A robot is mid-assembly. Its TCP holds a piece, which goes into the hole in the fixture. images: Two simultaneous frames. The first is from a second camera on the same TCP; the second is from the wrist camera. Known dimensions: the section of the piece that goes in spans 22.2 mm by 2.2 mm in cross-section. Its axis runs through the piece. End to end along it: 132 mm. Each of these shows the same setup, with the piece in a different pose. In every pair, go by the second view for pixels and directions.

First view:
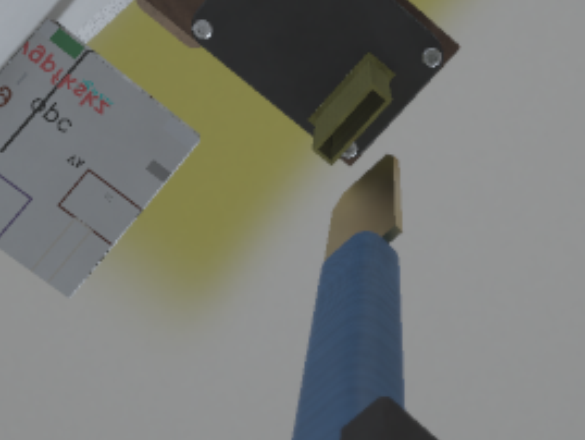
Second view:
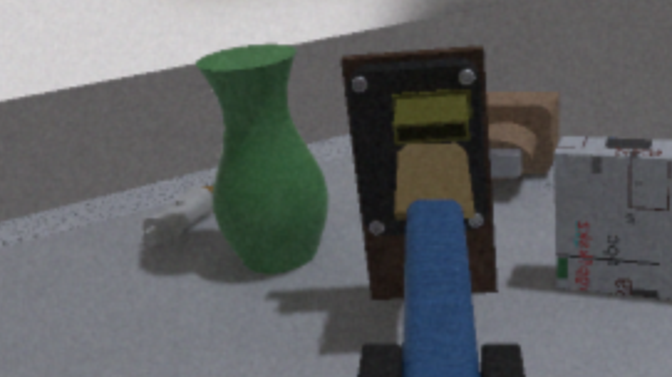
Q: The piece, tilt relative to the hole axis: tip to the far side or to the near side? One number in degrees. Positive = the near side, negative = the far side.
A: 2

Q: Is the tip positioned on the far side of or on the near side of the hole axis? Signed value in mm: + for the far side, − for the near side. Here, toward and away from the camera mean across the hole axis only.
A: -6

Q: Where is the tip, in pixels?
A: [432, 144]

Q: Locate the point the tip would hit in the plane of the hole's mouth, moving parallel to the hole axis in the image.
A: [432, 117]

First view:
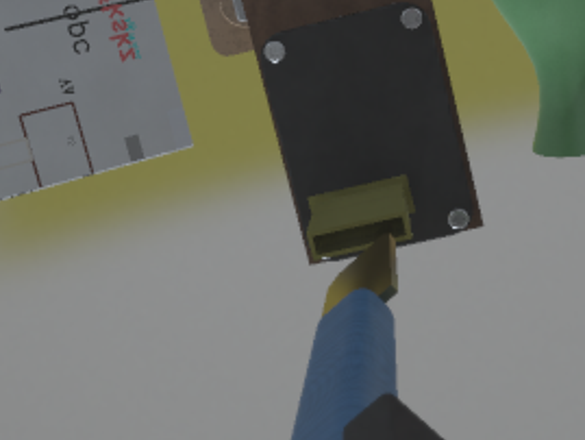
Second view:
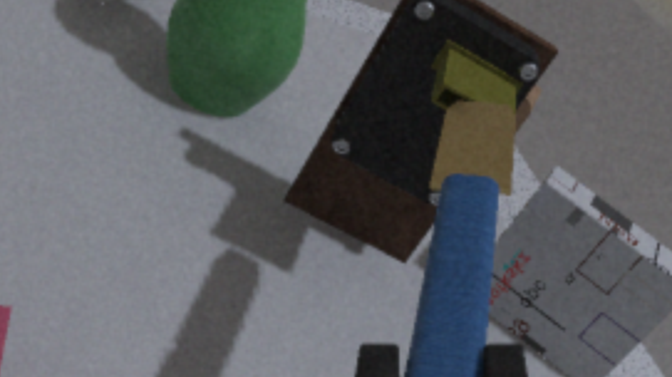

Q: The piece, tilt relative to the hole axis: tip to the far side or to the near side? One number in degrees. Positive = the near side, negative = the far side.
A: 3

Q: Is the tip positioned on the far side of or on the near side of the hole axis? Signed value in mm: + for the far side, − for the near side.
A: -4

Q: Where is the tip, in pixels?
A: [482, 103]

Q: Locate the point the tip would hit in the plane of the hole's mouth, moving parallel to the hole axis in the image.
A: [482, 101]

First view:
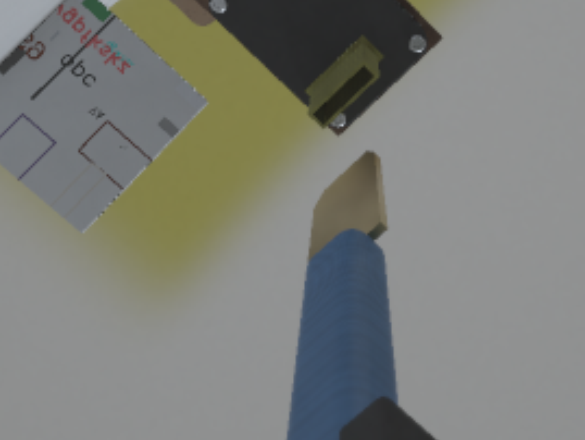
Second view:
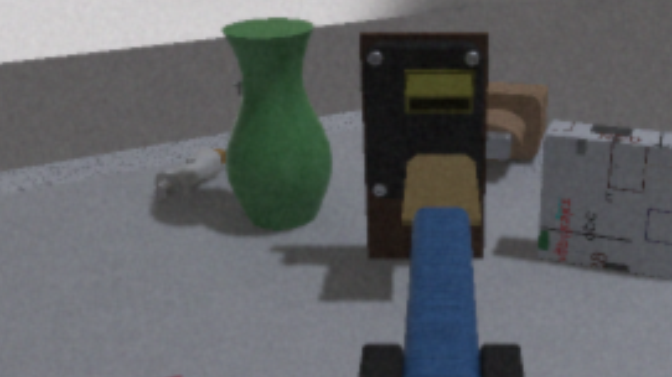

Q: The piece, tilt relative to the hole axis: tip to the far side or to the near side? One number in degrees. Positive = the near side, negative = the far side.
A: 0

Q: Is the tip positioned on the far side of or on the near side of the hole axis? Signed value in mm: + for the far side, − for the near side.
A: -3

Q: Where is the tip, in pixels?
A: [441, 156]

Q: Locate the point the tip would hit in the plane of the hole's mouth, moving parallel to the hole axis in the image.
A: [441, 96]

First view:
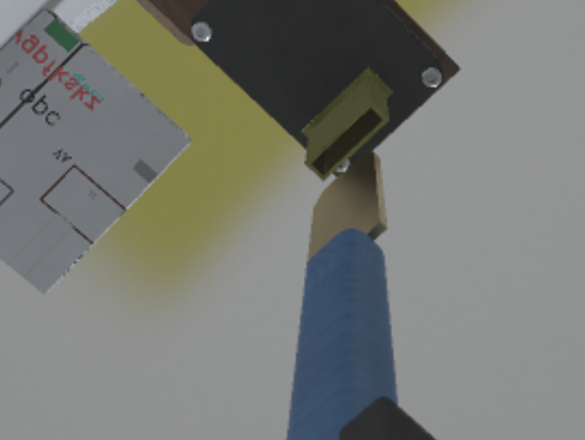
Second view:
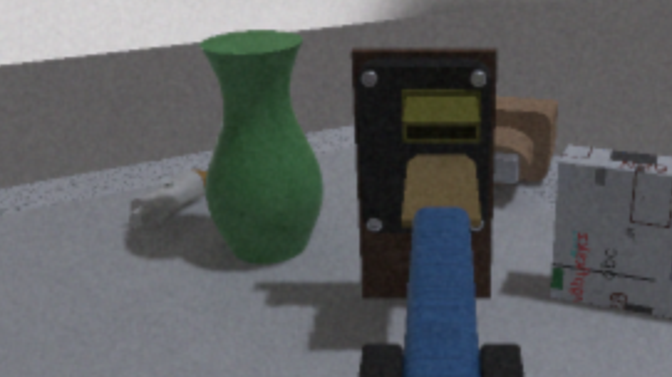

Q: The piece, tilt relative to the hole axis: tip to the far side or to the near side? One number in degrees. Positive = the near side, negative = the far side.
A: 0

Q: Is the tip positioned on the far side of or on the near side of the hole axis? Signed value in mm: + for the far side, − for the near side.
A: 0

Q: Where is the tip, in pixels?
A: [441, 156]

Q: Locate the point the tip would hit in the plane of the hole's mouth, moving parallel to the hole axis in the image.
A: [441, 132]
